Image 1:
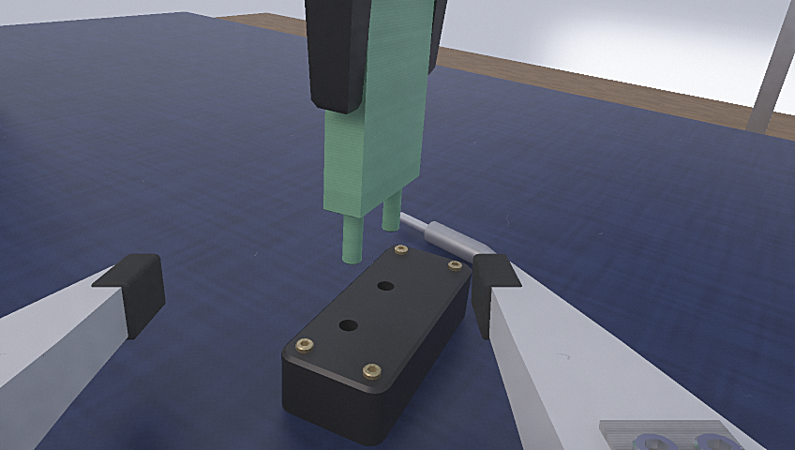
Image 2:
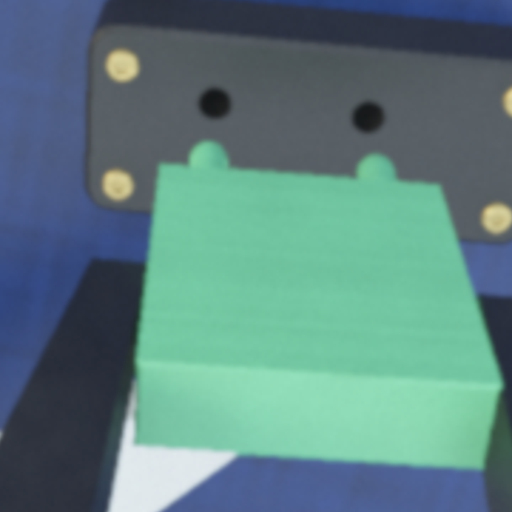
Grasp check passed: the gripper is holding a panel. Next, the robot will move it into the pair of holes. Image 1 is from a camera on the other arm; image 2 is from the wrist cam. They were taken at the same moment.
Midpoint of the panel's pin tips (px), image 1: (372, 244)
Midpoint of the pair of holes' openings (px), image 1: (368, 304)
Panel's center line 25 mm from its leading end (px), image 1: (377, 157)
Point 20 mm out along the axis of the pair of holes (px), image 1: (372, 243)
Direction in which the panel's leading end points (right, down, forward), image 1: [-0.06, 0.91, 0.41]
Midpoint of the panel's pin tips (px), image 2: (292, 164)
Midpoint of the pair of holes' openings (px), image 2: (291, 110)
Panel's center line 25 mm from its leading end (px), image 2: (299, 241)
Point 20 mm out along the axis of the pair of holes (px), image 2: (291, 165)
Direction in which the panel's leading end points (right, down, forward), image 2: [-0.02, -0.51, 0.86]
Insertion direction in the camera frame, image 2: [0.02, -0.53, 0.85]
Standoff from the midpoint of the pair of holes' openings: 20 mm
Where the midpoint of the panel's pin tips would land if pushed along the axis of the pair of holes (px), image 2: (292, 110)
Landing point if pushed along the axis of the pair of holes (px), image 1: (368, 304)
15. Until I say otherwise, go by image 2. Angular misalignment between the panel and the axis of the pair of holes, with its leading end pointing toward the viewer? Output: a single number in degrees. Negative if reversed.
-2
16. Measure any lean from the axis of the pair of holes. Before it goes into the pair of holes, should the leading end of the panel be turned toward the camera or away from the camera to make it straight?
toward
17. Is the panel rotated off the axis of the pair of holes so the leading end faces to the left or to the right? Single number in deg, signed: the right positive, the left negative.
-2
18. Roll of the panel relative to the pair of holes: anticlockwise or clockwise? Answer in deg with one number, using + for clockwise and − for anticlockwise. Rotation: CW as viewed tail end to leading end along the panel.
0
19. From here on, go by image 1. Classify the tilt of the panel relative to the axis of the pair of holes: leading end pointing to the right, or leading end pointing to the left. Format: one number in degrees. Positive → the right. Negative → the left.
+1
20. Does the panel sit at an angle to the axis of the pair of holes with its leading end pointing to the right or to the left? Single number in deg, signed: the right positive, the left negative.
+1
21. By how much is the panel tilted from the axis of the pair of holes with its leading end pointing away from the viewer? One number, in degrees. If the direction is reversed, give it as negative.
-2
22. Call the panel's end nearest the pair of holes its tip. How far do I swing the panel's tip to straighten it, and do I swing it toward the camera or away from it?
2°, away from the camera
